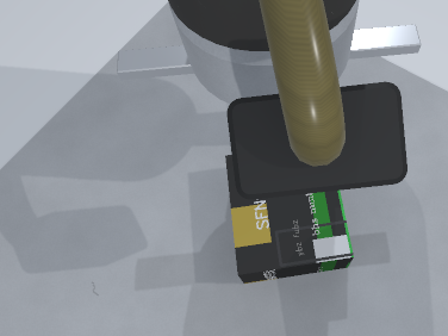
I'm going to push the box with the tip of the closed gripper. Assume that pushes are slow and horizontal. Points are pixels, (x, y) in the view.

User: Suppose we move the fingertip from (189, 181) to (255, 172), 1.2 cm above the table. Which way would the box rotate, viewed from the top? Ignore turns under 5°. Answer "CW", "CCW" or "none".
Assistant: CW
